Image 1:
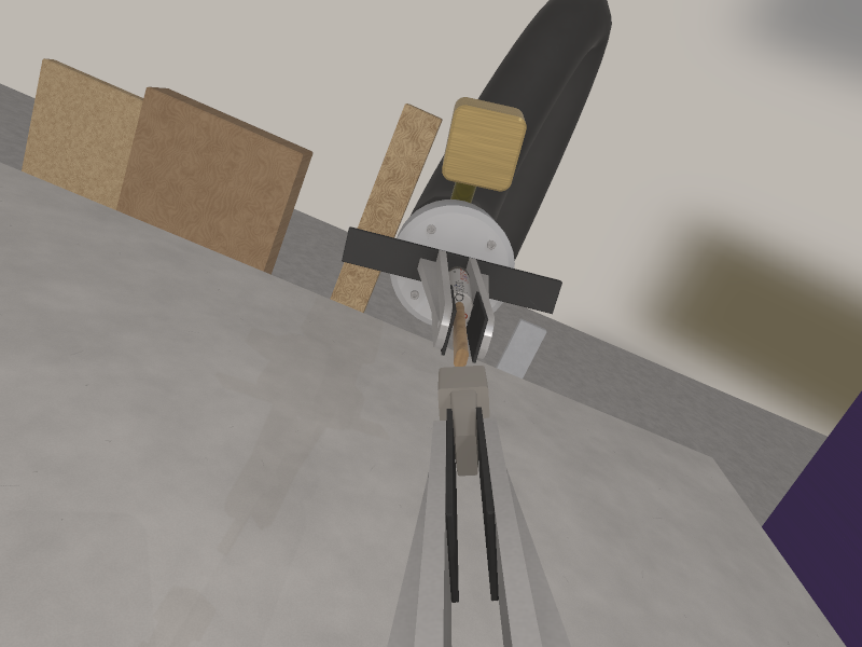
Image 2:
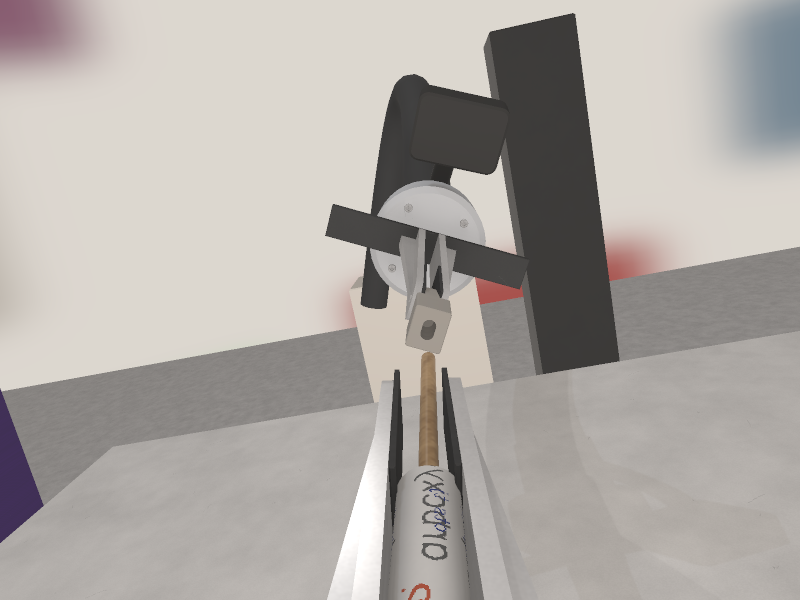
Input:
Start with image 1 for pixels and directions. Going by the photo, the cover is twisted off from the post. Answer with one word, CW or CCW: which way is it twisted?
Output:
CCW

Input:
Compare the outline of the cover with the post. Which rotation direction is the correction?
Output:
Clockwise
